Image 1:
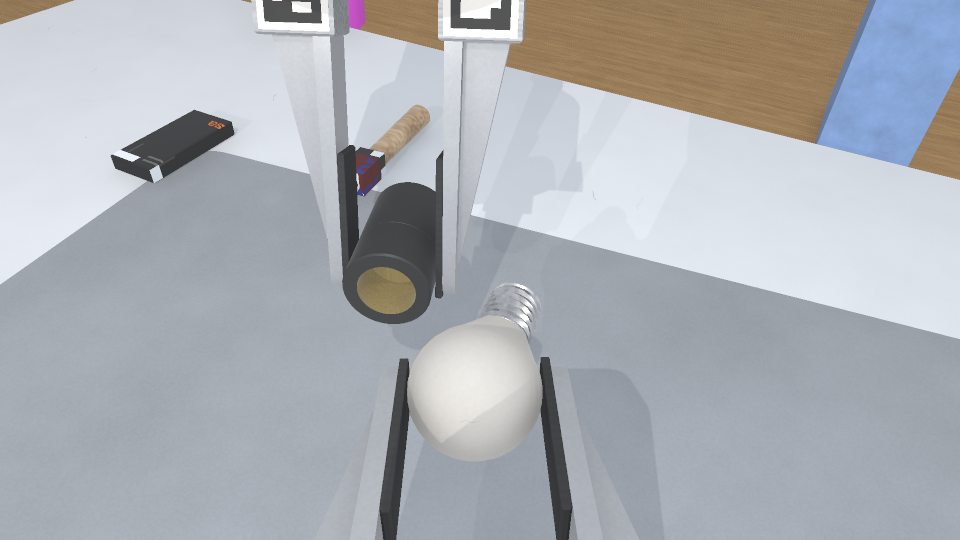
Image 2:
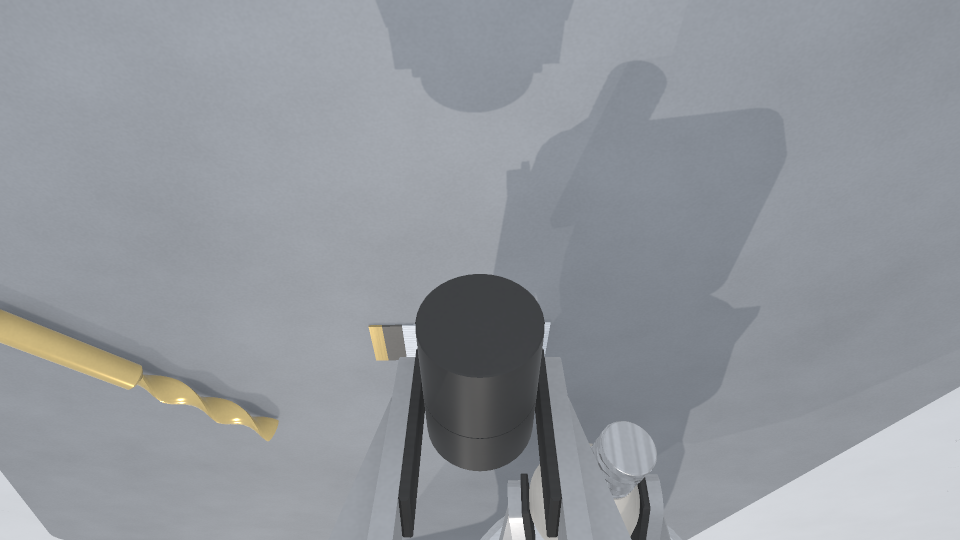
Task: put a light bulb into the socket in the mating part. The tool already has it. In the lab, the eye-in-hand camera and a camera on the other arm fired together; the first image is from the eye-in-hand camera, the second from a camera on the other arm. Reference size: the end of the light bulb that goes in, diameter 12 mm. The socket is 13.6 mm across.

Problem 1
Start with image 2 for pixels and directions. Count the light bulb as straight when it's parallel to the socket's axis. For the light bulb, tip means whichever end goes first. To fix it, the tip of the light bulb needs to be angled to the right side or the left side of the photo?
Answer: It needs to be angled to the left side.

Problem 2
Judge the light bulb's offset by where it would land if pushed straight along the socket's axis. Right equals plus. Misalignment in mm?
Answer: 29.5 mm

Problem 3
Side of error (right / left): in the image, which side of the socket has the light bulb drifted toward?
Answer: Right

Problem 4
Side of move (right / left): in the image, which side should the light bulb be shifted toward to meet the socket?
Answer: Left
